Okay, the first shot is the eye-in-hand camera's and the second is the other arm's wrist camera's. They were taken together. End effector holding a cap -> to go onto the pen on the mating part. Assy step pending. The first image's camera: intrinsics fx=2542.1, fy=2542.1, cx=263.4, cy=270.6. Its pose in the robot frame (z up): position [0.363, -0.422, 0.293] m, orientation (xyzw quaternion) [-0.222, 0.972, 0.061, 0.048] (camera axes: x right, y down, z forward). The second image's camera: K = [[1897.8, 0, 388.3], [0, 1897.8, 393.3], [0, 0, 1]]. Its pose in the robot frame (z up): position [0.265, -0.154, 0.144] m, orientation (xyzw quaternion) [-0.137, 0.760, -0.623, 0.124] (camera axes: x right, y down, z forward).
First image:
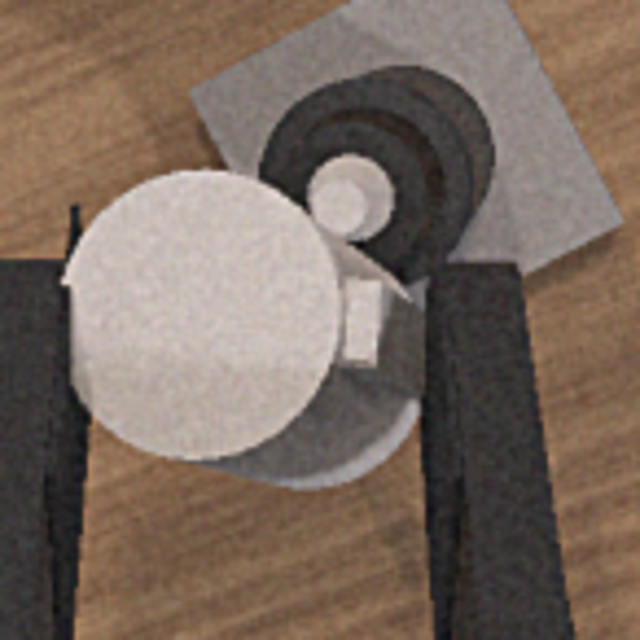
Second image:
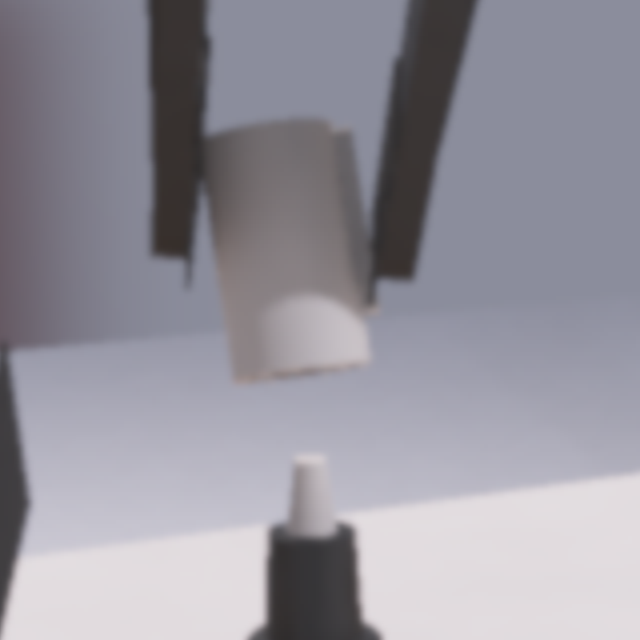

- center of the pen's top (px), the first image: (339, 207)
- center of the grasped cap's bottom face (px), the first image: (308, 366)
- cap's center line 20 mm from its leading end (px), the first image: (246, 337)
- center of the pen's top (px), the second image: (309, 459)
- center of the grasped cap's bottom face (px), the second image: (302, 373)
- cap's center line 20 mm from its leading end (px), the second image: (280, 230)
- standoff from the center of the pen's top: 15 mm
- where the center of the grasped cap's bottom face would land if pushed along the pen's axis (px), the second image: (305, 477)
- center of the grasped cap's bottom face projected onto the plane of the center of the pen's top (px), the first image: (326, 342)
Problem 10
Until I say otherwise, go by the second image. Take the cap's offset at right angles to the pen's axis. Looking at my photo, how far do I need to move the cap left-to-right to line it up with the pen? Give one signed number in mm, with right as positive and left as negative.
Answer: +1 mm
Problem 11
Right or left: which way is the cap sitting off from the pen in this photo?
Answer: left
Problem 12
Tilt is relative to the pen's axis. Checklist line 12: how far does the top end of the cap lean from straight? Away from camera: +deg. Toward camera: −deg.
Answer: 13.4°
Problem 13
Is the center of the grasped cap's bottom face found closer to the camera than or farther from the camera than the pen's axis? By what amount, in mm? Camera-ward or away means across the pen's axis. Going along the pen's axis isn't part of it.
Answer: 11 mm closer
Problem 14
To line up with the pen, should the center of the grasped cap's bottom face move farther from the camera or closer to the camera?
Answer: farther
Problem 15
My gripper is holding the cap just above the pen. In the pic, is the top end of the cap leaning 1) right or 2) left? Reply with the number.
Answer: 2
